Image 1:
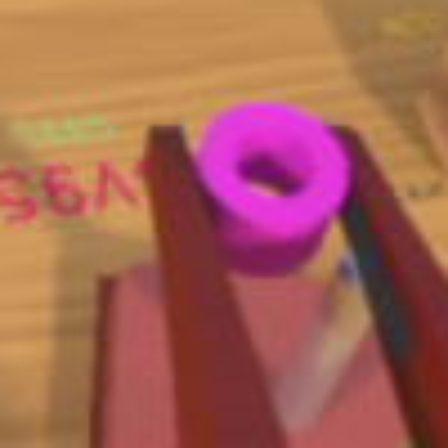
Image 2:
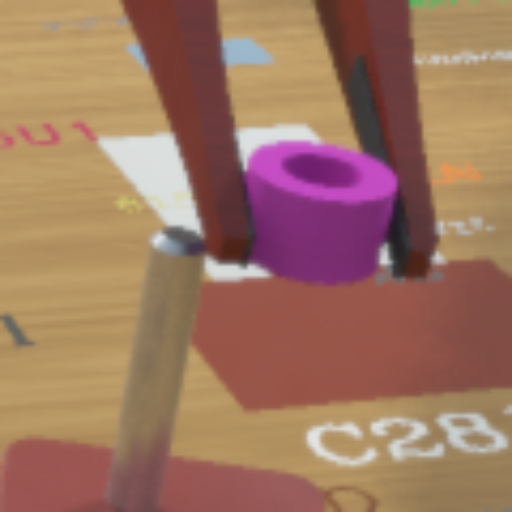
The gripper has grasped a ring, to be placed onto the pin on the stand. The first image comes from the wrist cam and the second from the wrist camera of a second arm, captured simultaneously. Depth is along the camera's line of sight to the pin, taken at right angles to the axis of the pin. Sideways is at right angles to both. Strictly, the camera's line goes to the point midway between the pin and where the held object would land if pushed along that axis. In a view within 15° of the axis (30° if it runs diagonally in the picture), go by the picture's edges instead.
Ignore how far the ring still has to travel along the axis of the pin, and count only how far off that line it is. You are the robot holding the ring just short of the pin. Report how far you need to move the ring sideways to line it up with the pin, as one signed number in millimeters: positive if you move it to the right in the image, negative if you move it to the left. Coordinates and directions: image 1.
+14.7 mm
